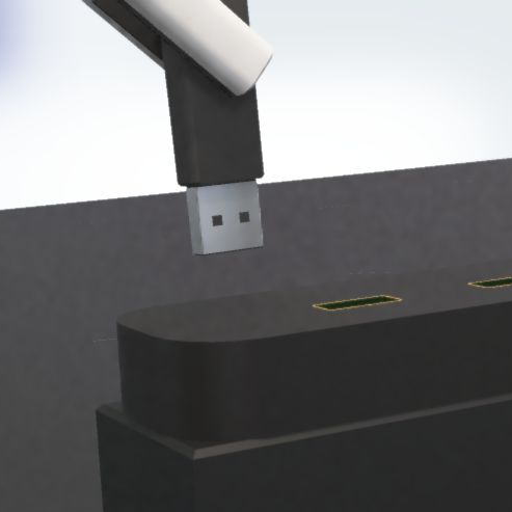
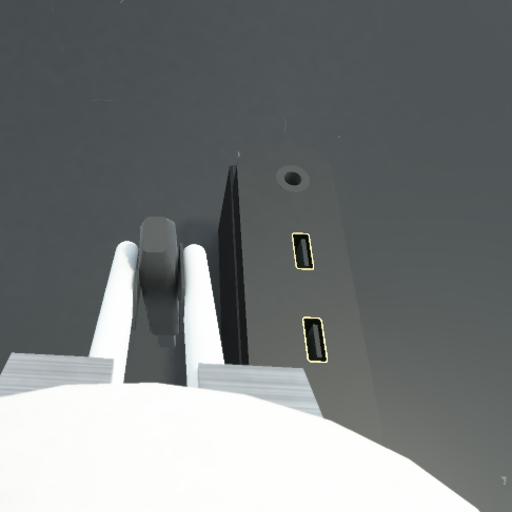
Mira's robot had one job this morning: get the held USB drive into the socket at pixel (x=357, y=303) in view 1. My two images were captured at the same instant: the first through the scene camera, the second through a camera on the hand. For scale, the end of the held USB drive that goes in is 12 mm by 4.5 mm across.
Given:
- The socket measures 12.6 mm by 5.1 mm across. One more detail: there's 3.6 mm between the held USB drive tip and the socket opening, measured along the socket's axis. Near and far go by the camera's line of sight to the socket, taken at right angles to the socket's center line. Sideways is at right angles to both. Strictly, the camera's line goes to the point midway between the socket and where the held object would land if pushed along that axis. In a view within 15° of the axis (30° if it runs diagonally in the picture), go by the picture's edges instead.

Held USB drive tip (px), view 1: (228, 251)
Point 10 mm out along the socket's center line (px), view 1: (355, 237)
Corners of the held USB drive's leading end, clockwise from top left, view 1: (192, 255), (252, 246), (264, 247), (203, 255)
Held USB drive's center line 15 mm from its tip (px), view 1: (219, 165)
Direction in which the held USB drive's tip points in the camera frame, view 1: [0.10, 0.98, 0.17]
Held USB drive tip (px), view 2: (167, 326)
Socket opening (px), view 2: (314, 339)
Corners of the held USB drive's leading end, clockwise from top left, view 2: (160, 306), (176, 307), (175, 348), (159, 347)
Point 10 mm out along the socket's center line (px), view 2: (322, 325)
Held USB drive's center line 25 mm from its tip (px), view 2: (162, 288)
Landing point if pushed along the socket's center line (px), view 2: (167, 331)
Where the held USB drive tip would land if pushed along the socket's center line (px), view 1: (229, 271)

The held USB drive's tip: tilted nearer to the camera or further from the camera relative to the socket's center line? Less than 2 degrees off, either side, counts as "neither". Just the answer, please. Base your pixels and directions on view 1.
Nearer

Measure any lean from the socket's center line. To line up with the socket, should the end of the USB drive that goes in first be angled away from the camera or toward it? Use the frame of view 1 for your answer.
away

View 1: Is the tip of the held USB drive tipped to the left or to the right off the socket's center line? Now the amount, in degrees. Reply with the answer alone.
Right, 3 degrees

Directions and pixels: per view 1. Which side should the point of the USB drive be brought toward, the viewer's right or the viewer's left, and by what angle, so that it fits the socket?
The viewer's left, 3°

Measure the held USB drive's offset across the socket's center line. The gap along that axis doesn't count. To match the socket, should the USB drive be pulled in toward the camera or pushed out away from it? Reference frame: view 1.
Pulled in

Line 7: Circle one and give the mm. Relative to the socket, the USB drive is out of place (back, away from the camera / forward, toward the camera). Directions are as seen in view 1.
Back, away from the camera, 37 mm

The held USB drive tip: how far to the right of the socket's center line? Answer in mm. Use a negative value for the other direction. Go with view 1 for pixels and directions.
-21

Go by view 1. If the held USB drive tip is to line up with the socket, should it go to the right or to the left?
Right

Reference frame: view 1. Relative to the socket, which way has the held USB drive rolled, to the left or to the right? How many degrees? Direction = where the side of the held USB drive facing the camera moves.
0 degrees
